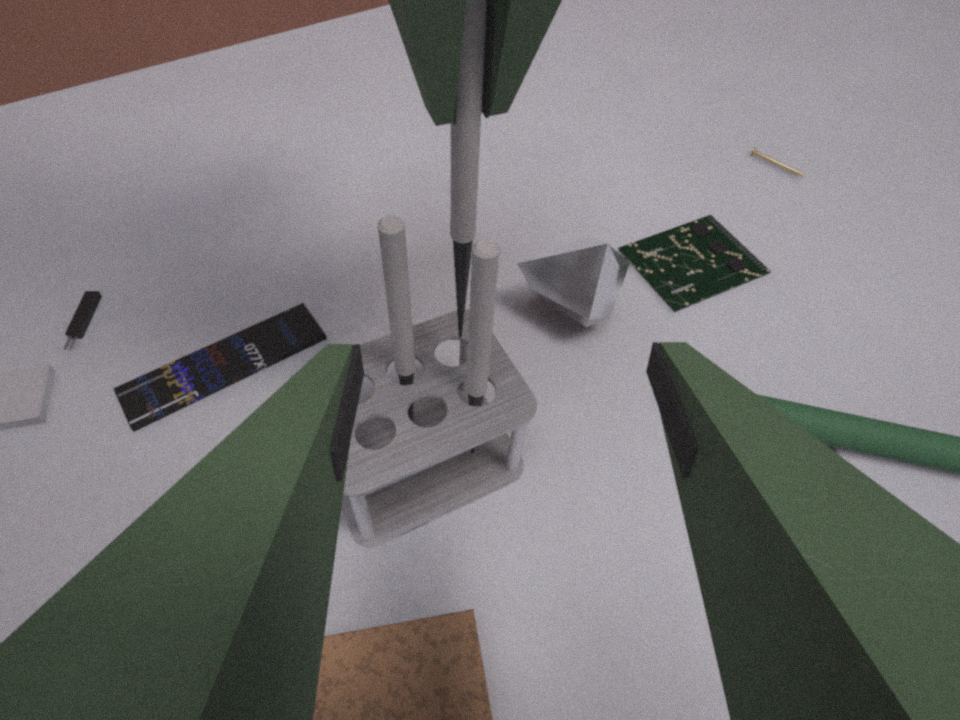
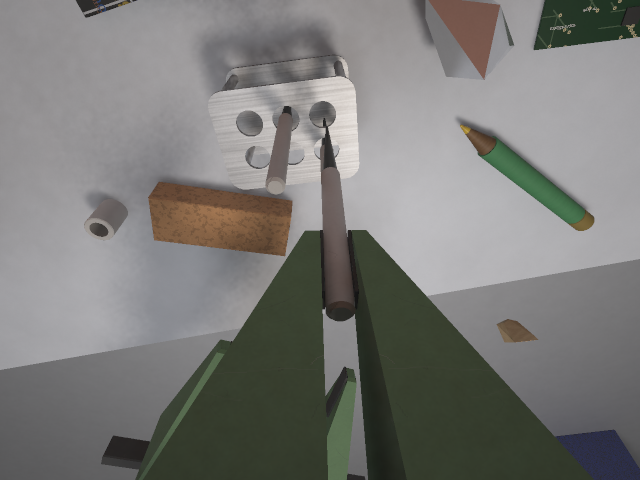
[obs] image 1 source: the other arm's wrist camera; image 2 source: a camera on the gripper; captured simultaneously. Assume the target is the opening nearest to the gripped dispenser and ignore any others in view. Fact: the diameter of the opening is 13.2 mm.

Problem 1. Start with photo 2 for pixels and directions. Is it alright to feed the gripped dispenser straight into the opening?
Yes. It's lined up and straight, so slide it straight in.
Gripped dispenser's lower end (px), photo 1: (460, 336)
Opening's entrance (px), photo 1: (453, 351)
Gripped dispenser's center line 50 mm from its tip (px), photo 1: (463, 222)
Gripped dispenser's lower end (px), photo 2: (326, 127)
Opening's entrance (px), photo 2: (322, 114)
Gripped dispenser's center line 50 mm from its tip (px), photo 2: (330, 181)
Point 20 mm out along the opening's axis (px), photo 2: (323, 130)
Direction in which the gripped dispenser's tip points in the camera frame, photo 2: [-0.01, -0.63, 0.78]
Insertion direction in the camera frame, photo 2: [-0.02, -0.62, 0.78]
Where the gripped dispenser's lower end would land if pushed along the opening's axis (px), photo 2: (326, 119)
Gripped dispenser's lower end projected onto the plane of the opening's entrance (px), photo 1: (459, 354)
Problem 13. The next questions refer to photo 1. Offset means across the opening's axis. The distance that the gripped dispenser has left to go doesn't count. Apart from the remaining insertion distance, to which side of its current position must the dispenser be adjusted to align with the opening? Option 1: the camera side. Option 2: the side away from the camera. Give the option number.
2
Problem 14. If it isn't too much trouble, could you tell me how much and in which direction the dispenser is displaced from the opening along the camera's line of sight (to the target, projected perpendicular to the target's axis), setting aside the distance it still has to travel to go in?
1.6 mm toward the camera
